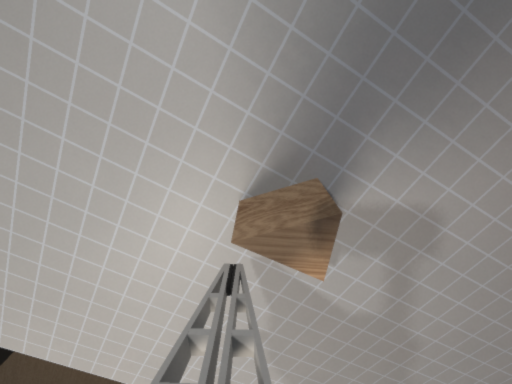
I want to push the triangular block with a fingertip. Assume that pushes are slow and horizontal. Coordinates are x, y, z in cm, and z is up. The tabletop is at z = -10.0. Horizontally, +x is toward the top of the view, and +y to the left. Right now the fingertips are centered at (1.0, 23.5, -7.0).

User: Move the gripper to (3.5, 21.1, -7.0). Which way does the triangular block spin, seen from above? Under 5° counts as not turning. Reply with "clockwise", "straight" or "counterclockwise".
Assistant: clockwise

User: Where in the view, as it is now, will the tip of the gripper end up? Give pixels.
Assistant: (278, 231)

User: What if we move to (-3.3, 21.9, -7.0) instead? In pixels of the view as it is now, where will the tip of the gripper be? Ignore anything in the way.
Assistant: (260, 319)

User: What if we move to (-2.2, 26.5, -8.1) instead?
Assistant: (192, 291)
